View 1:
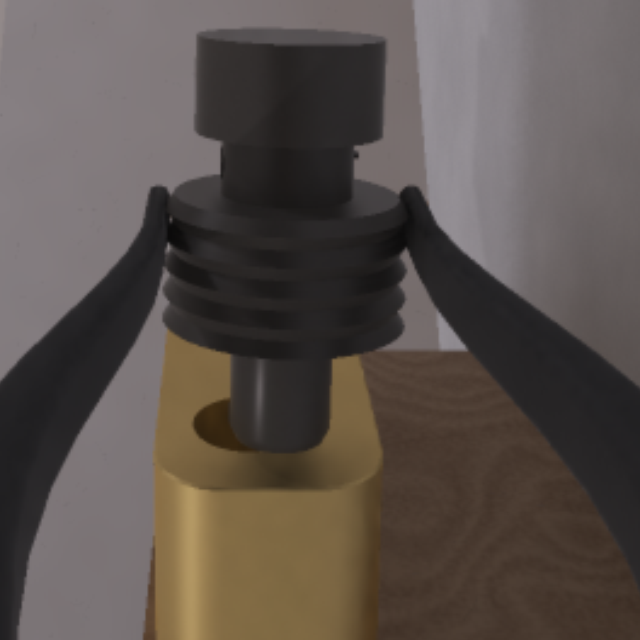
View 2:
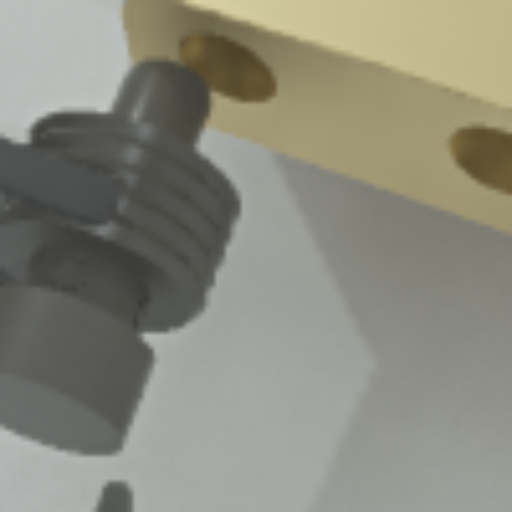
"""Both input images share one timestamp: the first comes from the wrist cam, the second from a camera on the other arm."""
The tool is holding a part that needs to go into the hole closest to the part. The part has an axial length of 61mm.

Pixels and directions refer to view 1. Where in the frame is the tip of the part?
(279, 434)
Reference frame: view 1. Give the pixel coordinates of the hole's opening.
(247, 423)
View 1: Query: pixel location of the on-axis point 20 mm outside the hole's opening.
(247, 306)
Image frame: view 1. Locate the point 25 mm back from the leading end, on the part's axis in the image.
(284, 274)
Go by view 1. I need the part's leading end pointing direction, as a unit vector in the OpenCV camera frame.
[-0.02, 0.99, 0.11]
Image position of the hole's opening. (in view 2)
(227, 68)
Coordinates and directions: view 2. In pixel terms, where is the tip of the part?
(172, 82)
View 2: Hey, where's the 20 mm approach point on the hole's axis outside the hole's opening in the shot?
(172, 166)
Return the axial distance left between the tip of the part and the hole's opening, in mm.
3 mm
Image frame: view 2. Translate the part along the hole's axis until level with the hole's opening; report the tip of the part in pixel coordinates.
(180, 68)
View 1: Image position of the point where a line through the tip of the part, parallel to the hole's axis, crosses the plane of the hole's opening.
(279, 452)
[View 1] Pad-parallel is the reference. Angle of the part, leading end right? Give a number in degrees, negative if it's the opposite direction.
-1
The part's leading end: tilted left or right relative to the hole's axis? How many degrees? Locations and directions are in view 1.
Left, 1°
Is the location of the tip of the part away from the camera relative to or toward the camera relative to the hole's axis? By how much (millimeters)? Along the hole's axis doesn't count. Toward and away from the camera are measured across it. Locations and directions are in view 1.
Toward, 9 mm
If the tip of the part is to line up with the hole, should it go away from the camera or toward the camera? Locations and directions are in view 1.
Away
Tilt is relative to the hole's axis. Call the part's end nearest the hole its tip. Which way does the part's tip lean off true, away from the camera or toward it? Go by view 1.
Toward
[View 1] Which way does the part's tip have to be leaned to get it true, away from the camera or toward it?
Away
